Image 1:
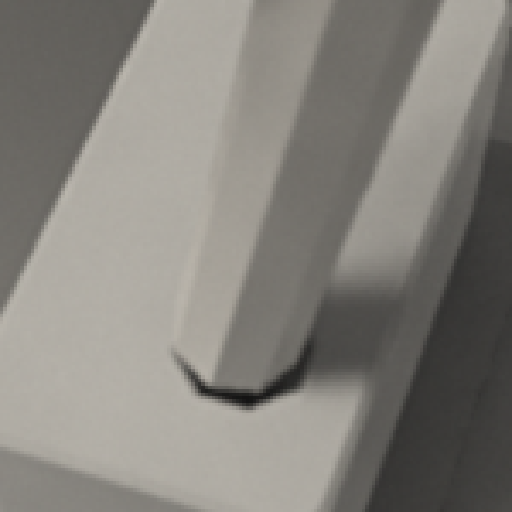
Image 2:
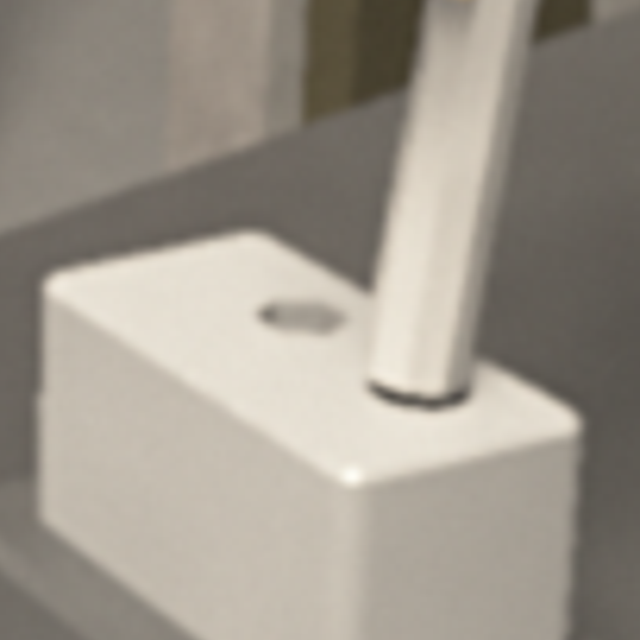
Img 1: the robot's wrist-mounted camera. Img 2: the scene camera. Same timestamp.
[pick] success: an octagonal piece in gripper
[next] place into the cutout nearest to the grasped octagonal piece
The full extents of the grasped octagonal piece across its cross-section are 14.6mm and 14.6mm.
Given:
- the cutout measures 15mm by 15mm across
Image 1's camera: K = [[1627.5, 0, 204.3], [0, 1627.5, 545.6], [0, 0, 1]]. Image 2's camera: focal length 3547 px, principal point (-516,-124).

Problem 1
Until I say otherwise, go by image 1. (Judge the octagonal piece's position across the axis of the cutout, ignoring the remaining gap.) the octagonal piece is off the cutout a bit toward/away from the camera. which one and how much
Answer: away, 1.0 mm
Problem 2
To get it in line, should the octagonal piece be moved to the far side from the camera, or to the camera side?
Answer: To the camera side, 1.0 mm.
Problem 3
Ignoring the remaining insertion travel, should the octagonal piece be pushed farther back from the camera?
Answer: No.
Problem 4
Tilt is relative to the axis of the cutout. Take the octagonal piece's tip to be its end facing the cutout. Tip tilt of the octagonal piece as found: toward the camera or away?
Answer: As found, the tip is tilted 2.1° away from the camera.
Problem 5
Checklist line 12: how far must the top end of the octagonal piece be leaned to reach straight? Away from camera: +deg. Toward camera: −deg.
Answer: 2.1°
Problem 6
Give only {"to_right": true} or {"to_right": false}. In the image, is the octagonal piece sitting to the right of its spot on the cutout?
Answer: {"to_right": false}
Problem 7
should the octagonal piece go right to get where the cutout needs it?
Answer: yes
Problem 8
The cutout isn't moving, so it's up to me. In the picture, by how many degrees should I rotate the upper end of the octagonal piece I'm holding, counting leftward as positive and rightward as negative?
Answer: 9.7°
